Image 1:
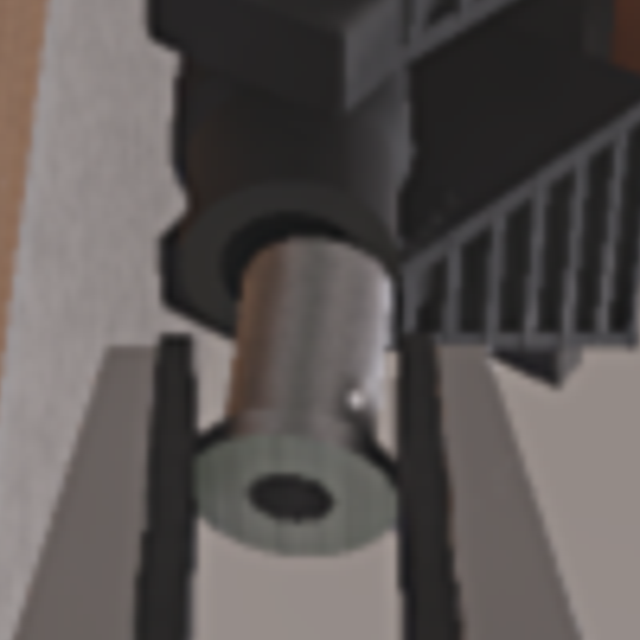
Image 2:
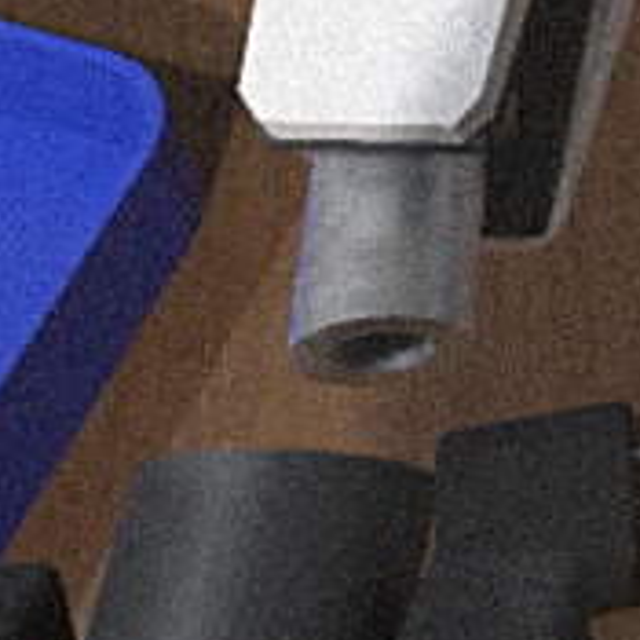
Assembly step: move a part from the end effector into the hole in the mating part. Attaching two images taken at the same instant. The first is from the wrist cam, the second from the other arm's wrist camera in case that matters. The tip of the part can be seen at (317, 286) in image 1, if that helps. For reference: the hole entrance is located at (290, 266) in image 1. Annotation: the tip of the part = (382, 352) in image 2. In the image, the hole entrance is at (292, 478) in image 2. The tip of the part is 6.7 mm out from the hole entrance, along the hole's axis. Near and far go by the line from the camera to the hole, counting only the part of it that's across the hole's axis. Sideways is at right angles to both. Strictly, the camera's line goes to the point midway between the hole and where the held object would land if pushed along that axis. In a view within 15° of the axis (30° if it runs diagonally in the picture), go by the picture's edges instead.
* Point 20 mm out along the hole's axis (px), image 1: (290, 471)
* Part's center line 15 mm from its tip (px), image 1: (294, 469)
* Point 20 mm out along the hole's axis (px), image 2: (374, 153)
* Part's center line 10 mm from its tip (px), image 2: (397, 201)
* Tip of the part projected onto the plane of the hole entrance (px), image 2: (355, 470)
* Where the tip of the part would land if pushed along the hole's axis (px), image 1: (316, 224)
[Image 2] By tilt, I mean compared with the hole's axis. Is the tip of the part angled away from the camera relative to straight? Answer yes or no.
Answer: no
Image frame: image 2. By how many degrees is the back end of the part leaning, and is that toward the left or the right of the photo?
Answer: 7°, toward the left.
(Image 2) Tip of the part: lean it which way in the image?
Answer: Left
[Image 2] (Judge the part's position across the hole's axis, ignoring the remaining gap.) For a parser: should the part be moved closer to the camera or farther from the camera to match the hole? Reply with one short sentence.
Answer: It should be moved farther from the camera.
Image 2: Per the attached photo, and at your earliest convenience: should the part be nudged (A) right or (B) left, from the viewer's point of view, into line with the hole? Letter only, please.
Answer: B
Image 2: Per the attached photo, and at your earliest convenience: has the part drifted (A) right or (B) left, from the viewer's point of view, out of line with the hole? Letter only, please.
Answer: A
